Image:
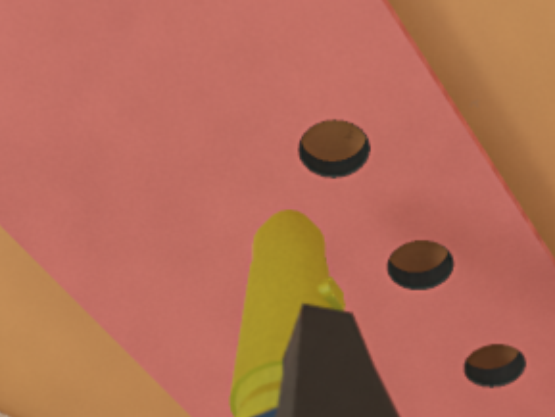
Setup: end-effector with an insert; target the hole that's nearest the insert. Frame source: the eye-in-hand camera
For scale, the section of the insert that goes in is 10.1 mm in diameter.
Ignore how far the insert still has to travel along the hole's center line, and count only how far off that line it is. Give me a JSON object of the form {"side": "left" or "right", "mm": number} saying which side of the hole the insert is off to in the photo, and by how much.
{"side": "left", "mm": 7.1}
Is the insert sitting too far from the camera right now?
Yes
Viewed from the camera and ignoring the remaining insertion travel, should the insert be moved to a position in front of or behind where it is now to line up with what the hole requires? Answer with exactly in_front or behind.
in_front
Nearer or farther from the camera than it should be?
farther
